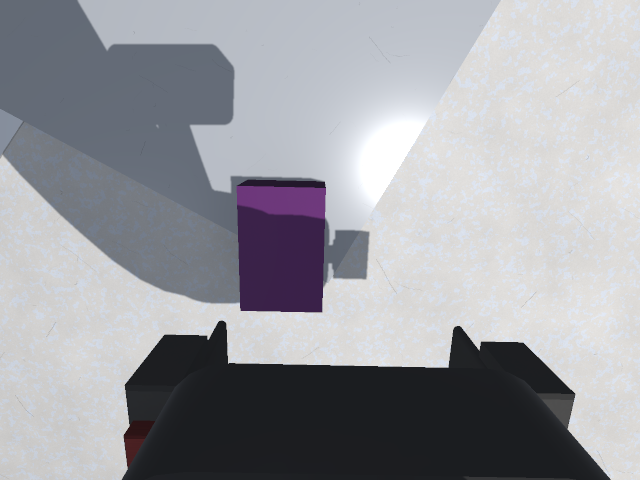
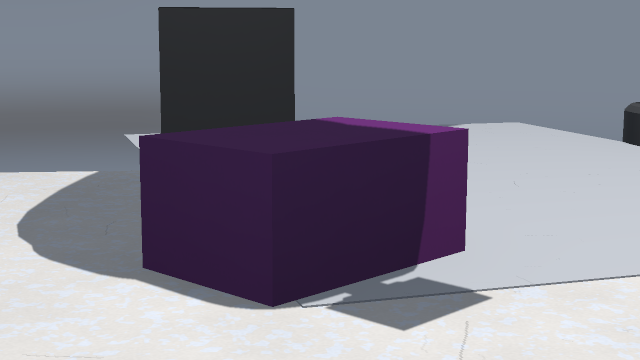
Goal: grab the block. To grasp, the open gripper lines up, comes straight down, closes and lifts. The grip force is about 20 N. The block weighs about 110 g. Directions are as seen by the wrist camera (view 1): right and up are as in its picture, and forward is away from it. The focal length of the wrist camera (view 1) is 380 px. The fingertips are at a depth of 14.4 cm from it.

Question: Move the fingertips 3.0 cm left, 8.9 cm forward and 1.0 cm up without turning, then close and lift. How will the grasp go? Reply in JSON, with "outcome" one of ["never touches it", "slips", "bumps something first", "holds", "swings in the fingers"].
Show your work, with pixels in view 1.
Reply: Open fingertips: (214, 286) and (351, 289)
Their height above the table: 2.0 cm
Way in: clear.
The fingers overlap it by 1.4 cm from their tips.
Width at the pads: 4.7 cm
Once gripped, the pads press on it head-on.
Weight: about 110 g
Center of mass: (283, 244), 3.0 cm horizontally from the middle of where it's gripped
The pads can hold that.
Answer: {"outcome": "holds"}

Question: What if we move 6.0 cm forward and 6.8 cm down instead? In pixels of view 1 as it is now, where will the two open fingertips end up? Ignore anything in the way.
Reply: (255, 439) and (411, 442)

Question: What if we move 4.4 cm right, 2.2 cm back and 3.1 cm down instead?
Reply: (349, 459) and (610, 464)

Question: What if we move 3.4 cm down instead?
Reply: (227, 432) and (449, 437)

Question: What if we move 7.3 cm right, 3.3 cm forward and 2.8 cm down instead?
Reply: (401, 384) and (581, 388)

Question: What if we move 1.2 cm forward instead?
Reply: (234, 334) and (440, 339)

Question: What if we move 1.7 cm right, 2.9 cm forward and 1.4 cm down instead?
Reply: (281, 355) and (466, 359)

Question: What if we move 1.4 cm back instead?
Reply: (217, 353) and (464, 359)

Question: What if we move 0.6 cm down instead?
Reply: (227, 358) and (449, 363)
